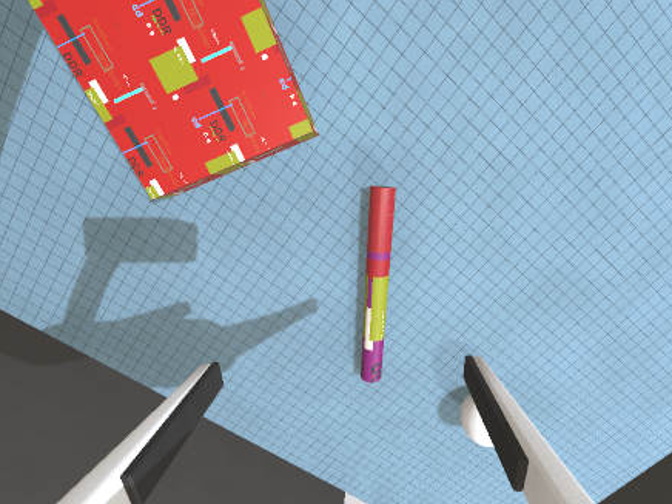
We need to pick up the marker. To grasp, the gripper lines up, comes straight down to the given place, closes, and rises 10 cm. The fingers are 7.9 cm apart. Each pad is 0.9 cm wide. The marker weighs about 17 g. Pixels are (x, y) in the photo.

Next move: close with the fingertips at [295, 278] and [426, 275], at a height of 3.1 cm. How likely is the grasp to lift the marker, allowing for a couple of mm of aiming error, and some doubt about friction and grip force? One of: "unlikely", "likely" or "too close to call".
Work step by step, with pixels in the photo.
Way in: clear.
Between the pads: nothing. They close 1.5 cm short of it.
Answer: unlikely
